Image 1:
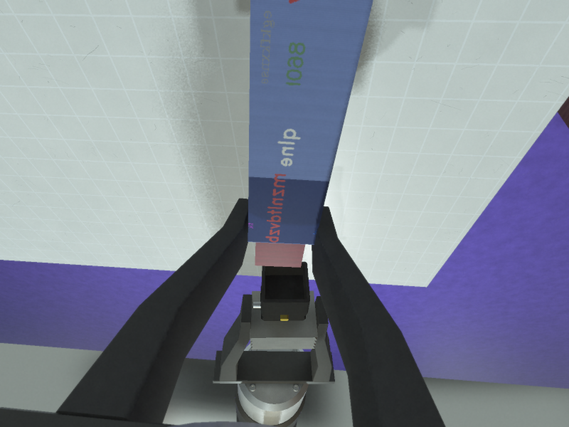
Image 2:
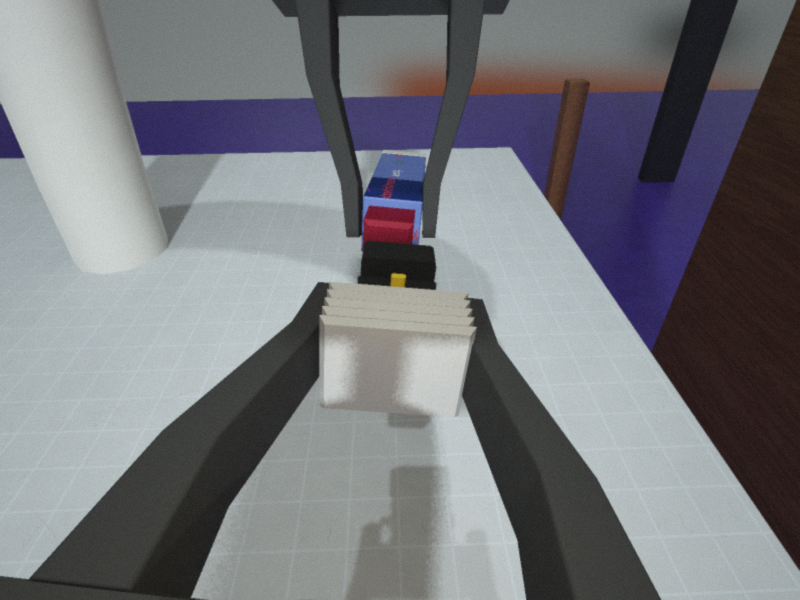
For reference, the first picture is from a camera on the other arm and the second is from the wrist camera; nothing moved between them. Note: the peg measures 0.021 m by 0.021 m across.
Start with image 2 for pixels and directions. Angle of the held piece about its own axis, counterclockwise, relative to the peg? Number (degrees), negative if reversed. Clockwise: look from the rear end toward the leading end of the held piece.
-1

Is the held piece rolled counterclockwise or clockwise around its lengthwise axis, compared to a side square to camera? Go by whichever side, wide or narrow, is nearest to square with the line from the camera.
clockwise

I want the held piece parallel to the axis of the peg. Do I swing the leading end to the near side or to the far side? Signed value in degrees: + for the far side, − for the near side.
+1

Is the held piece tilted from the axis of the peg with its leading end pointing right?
no

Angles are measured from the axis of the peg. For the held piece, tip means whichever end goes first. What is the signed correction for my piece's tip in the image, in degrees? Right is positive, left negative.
3°

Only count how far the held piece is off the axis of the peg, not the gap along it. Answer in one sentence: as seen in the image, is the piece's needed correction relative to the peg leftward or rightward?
Its needed correction is leftward.

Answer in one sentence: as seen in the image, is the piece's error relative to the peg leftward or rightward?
Its error is rightward.

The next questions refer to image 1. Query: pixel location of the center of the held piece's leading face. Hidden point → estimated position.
(285, 280)

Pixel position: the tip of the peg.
(277, 250)

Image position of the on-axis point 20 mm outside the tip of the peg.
(274, 274)

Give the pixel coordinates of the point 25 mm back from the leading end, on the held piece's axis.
(283, 303)

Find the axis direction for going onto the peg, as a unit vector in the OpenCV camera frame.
[0.08, -0.69, -0.72]

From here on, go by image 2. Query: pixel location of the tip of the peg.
(386, 246)

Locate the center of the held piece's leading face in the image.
(396, 273)

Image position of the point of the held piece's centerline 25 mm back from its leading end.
(395, 309)

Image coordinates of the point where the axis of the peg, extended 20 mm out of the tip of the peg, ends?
(382, 266)

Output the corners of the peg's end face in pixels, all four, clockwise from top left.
(367, 225), (408, 229), (405, 266), (366, 262)

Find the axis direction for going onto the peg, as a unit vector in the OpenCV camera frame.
[0.06, -0.49, 0.87]

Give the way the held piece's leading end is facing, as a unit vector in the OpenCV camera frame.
[0.01, -0.51, 0.86]

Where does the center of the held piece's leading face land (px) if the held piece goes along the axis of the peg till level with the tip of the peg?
(400, 247)

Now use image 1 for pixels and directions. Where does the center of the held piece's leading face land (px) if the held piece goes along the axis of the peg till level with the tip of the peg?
(289, 251)
